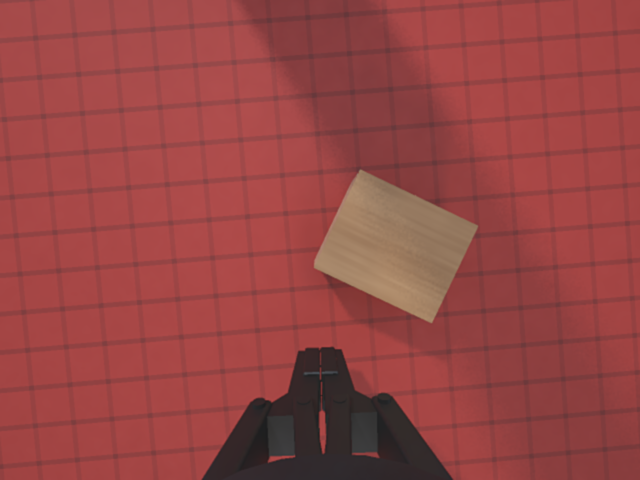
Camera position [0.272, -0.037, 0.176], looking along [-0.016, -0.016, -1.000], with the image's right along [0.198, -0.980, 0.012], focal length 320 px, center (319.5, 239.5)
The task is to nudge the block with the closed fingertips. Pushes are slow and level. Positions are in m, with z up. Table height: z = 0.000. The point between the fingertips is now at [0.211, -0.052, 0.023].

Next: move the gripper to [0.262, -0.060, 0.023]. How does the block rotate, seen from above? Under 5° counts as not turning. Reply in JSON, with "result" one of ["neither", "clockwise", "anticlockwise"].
{"result": "clockwise"}

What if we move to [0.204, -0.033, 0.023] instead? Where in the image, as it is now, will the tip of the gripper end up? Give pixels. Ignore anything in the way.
[278, 371]
